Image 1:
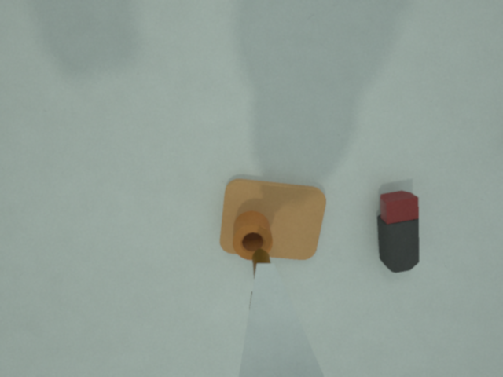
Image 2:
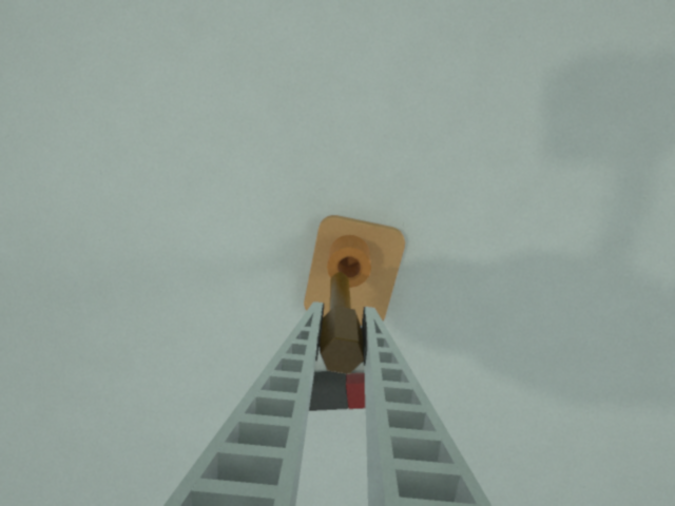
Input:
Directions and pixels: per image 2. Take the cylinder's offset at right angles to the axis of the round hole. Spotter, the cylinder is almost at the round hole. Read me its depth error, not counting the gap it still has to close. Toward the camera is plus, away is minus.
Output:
-4 mm
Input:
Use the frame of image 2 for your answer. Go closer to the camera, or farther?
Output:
Closer.
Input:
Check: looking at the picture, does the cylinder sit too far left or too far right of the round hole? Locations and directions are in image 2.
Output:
Too far left
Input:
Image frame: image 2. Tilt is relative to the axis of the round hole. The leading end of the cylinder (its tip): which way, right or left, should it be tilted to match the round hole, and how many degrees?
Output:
Right, 3°
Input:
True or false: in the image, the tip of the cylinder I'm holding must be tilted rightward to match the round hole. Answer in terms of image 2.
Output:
True
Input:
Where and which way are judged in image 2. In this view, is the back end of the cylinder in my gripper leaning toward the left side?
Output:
No
